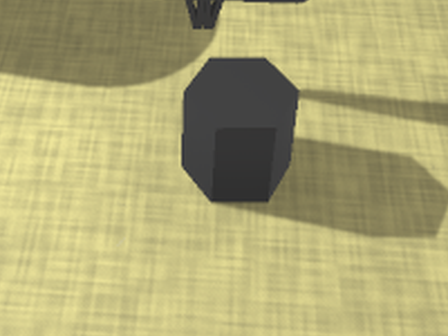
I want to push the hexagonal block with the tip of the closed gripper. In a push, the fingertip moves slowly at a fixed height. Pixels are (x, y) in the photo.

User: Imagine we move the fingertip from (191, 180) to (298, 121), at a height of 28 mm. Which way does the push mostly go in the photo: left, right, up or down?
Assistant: right

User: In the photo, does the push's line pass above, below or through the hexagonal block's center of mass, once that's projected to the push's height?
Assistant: Below it

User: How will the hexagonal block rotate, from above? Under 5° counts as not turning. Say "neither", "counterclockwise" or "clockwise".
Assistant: counterclockwise
